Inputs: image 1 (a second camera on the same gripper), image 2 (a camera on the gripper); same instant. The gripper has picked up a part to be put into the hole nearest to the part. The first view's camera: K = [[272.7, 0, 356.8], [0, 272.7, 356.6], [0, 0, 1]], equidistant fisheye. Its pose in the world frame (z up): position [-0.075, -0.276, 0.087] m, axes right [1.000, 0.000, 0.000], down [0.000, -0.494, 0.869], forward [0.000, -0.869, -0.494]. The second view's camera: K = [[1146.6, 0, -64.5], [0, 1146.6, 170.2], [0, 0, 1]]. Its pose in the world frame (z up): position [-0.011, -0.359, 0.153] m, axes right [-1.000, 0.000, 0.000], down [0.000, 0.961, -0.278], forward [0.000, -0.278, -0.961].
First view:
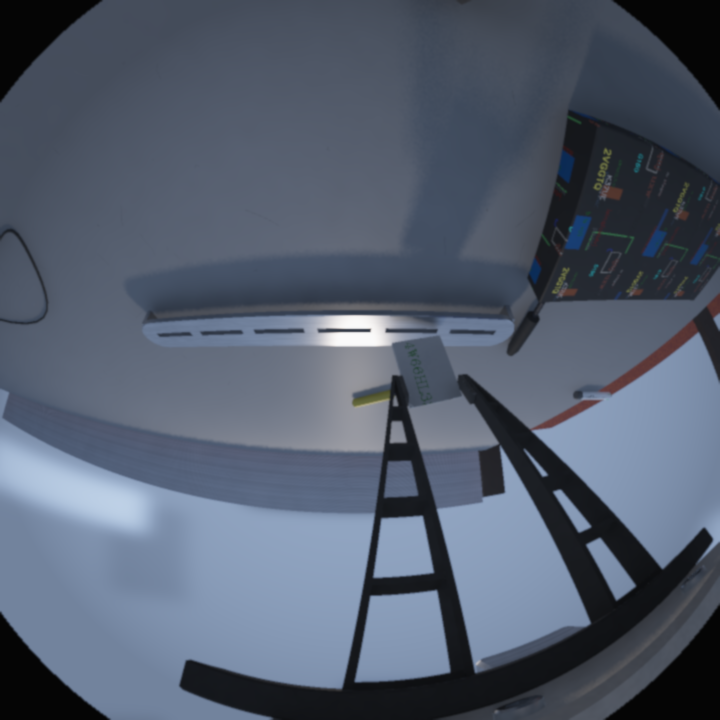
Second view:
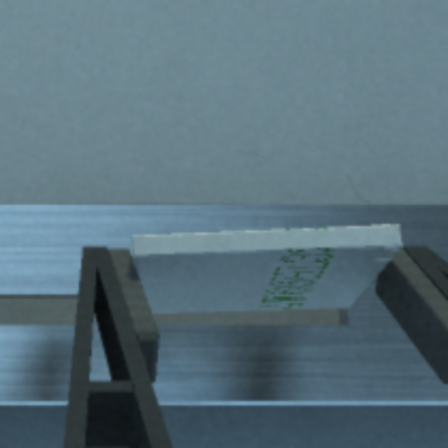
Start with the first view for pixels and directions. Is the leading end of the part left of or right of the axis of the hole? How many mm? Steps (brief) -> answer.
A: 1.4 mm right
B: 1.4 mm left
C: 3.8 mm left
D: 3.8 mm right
Leading end at (415, 339), hole at (411, 330)
Gap along the axis ≈ 5.1 mm
Pushed straight in, it lands at (414, 330)
Its miss has a component of 2.9 px right
Scale that way ≈ 2.07 px/mm
Offset = 2.9 / 2.07 = 1.4 mm
=> A
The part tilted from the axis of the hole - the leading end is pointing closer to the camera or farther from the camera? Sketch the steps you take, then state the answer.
Leading end at (415, 339)
30 mm back along its center line: (435, 398)
If it were straight, that would be at (423, 399)
The difference has a component of 1.4 px farther from the camera
At about 0.8 px/mm, that's 1.4 / 0.8 = 1.7 mm
Its rear end leans asin(1.7 / 30) = 3° that way, so its leading end points closer to the camera
=> closer
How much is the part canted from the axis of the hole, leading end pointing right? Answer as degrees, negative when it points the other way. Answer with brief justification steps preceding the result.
Leading end at (415, 339)
30 mm back along its center line: (435, 398)
If it were straight, that would be at (423, 399)
The difference has a component of 12.5 px right
At about 2.35 px/mm, that's 12.5 / 2.35 = 5.3 mm
Its rear end leans asin(5.3 / 30) = 10° that way, so its leading end points left
=> -10
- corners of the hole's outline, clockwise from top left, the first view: (385, 328), (438, 328), (436, 333), (384, 332)
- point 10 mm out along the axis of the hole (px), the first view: (414, 348)
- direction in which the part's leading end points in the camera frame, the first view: [-0.19, -0.86, 0.47]
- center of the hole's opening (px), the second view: (242, 309)
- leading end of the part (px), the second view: (241, 302)
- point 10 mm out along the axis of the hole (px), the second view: (265, 295)
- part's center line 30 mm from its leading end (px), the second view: (261, 245)
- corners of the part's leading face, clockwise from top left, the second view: (138, 297), (346, 290), (348, 308), (138, 314)
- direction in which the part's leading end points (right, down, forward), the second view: [0.19, 0.29, 0.94]
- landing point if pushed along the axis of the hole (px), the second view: (230, 309)
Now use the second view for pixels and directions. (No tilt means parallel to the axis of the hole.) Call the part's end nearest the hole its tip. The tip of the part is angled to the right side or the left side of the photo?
It is angled to the right side.
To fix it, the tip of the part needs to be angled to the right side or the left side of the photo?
It needs to be angled to the left side.
